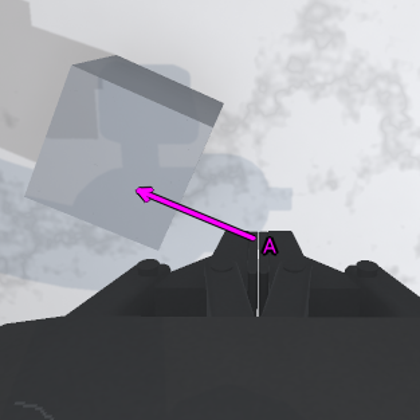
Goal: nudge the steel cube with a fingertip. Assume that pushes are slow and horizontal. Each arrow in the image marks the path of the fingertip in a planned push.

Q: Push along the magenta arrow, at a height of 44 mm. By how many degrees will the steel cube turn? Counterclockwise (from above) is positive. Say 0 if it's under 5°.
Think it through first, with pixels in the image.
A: The push goes from (253, 238) to (139, 190).
In the image, it goes mostly left.
The center of mass is at (135, 144). Projected to the push's height, it's at (128, 151).
The push's line passes below the center of mass.
Pushing left, below the center of mass, turns it clockwise.
Answer: -33
